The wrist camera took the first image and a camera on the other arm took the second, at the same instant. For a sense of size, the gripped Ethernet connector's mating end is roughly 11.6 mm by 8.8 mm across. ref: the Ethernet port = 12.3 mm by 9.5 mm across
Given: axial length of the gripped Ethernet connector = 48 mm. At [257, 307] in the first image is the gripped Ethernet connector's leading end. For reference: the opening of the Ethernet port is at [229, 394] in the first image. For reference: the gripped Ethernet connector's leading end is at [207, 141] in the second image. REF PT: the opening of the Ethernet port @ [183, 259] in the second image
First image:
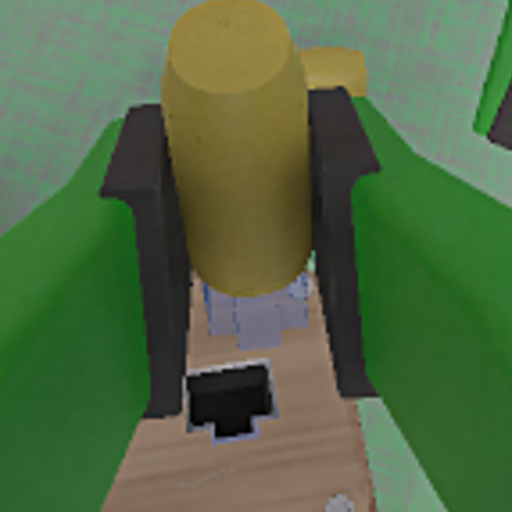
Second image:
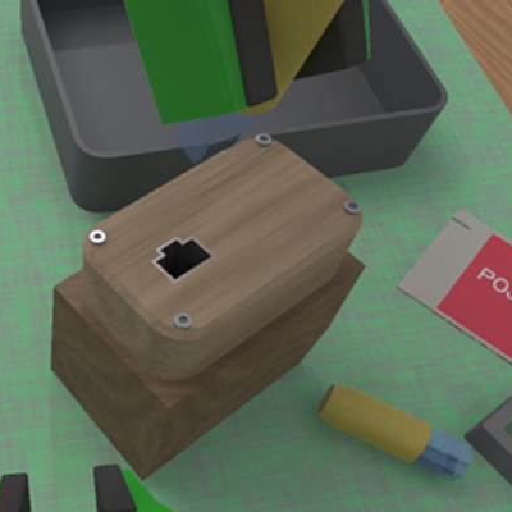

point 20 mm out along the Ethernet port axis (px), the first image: [231, 362]
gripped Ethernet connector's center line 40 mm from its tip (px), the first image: [235, 100]
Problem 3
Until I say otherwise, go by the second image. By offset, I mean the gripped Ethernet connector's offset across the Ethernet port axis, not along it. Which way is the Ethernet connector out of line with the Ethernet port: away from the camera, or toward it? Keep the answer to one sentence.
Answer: It is out of line toward the camera.
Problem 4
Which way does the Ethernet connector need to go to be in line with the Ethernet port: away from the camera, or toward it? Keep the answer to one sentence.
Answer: It needs to go away from the camera.
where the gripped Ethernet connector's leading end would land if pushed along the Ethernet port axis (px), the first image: [248, 379]
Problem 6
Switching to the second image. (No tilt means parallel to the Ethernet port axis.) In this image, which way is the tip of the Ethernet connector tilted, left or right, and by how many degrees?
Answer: Left, 13 degrees
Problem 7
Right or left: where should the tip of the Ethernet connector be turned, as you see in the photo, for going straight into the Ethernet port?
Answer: right
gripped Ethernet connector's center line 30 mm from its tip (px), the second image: [282, 5]
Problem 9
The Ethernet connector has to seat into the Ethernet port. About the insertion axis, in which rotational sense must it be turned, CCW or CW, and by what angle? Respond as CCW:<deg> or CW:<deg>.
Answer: CCW:5
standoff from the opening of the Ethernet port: 38.5 mm
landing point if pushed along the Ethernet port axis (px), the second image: [179, 269]
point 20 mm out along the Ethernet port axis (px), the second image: [197, 199]
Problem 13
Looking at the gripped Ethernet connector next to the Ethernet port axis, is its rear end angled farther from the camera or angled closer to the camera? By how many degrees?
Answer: closer, 6°
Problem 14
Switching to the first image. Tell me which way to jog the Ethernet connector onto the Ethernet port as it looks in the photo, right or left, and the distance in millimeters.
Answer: Left, 2.8 millimeters
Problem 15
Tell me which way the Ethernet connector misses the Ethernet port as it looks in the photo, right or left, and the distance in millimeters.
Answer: Right, 2.8 millimeters
